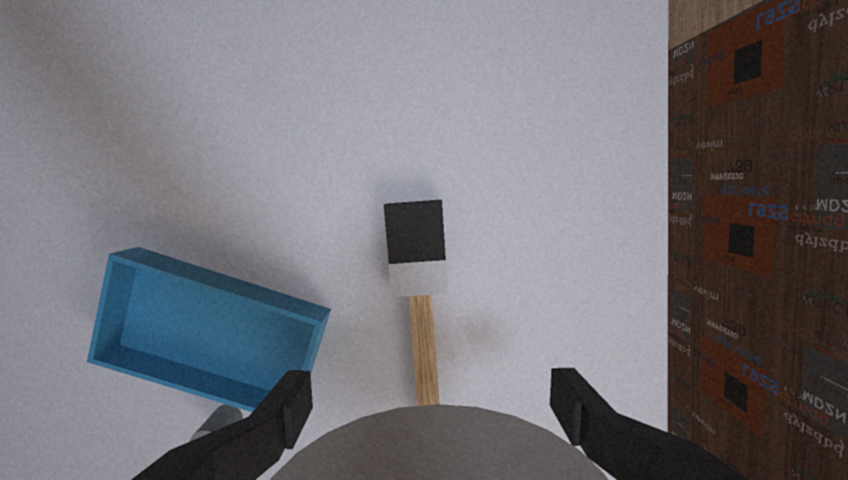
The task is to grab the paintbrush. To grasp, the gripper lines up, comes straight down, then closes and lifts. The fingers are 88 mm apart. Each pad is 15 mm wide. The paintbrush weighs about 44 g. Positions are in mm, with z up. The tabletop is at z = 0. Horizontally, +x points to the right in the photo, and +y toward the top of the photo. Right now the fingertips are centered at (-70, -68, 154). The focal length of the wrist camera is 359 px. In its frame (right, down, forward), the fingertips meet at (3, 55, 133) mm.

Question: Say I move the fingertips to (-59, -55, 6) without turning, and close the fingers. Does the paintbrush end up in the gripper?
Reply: Yes

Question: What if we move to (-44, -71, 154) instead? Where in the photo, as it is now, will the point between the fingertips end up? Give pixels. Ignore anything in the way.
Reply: (500, 396)

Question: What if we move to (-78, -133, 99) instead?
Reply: (413, 439)

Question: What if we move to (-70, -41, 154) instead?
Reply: (431, 318)
